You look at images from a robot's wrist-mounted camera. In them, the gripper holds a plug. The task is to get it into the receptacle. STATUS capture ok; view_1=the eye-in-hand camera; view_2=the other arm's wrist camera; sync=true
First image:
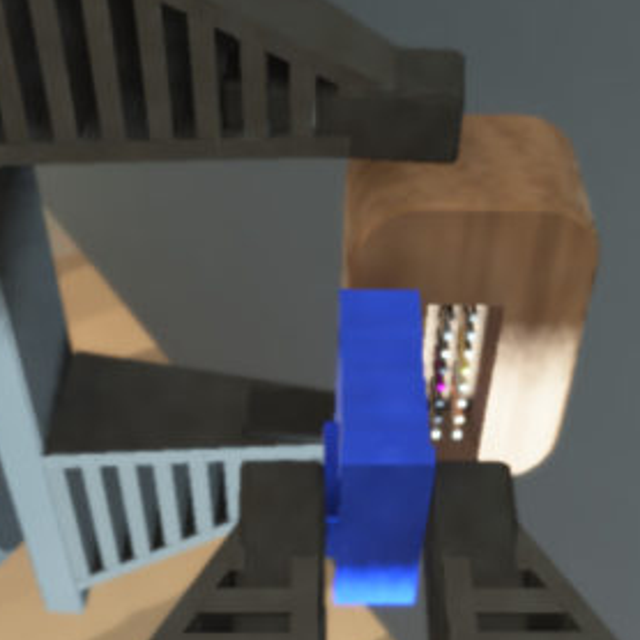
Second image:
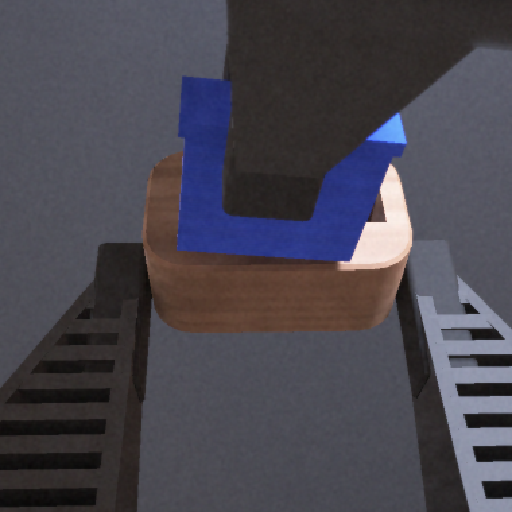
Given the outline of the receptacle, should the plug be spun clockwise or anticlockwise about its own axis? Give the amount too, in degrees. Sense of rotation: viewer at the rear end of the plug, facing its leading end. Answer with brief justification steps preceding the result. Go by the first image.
Across its leading end, its midline runs from (337,366) to (409,367)
Matched to the receptacle, that would run from (337,366) to (409,367)
So it's rolled about 0°
Answer: 0 degrees
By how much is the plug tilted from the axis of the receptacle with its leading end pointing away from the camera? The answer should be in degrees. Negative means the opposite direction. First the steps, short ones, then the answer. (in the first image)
If it were straight, the plug would be seen about 42° from end-on
It's seen about 49° from end-on
Its rear end leans 49 - 42 = 7° further from the camera, so its leading end points nearer to the camera
Answer: -7
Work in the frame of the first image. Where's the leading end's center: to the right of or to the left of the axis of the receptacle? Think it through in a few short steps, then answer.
Leading end at (373,366), receptacle at (455,388)
Gap along the axis ≈ 3.6 mm
Pushed straight in, it lands at (371,343)
Its miss has a component of 78.8 px to the left
Scale that way ≈ 9.3 px/mm
Offset = 78.8 / 9.3 = 8.5 mm
Answer: Left
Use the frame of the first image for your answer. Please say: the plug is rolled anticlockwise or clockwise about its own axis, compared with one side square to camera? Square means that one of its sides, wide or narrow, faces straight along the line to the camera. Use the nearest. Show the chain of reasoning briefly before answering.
Across its leading end, its midline runs from (337,366) to (409,367)
Square to the camera, that would run from (337,368) to (409,365)
So it's rolled about 4° clockwise
Answer: Clockwise
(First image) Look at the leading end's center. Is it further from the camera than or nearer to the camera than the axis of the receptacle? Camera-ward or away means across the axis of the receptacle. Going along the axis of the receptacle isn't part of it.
Nearer
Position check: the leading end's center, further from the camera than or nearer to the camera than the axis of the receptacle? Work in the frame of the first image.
Nearer
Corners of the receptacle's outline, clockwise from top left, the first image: (428,305), (505,305), (478,460), (412,460)
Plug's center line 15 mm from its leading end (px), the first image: (378,485)
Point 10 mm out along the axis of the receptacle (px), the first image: (463,454)
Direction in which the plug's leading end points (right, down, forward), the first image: [-0.01, -0.84, 0.54]
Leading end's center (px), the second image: (263,236)
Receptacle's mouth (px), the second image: (304,203)
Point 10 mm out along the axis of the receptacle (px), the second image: (309,152)
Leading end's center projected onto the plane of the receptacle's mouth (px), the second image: (262,253)
